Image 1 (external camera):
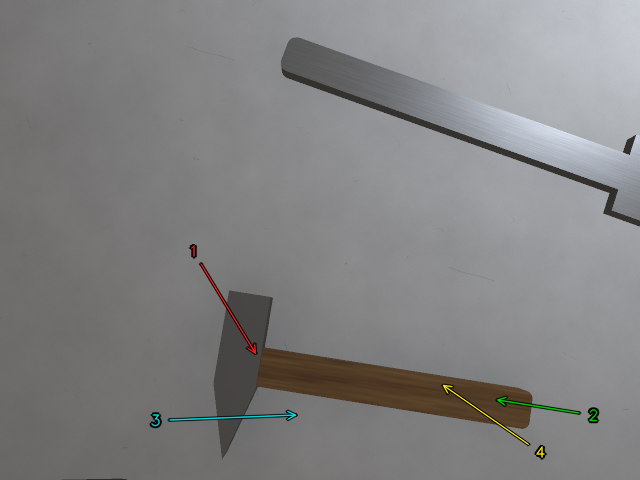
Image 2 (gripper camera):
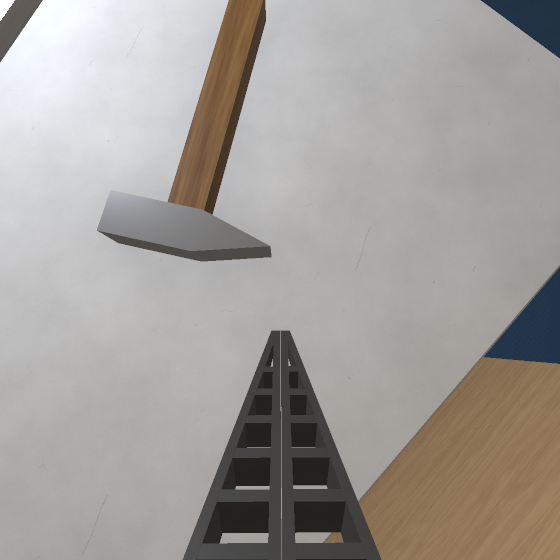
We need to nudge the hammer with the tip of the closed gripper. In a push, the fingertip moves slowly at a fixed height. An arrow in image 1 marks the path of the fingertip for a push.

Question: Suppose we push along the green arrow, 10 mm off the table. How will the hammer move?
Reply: It slides along with almost no turn.
